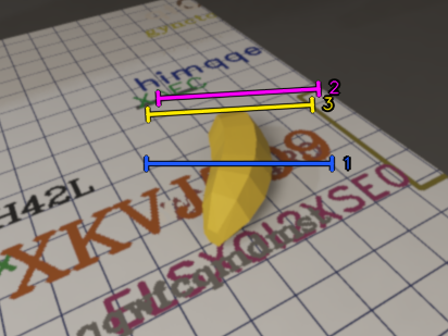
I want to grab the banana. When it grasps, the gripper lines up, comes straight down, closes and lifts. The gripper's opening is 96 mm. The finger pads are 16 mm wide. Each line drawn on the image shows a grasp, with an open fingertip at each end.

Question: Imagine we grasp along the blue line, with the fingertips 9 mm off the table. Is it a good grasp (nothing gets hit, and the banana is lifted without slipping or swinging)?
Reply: Yes.
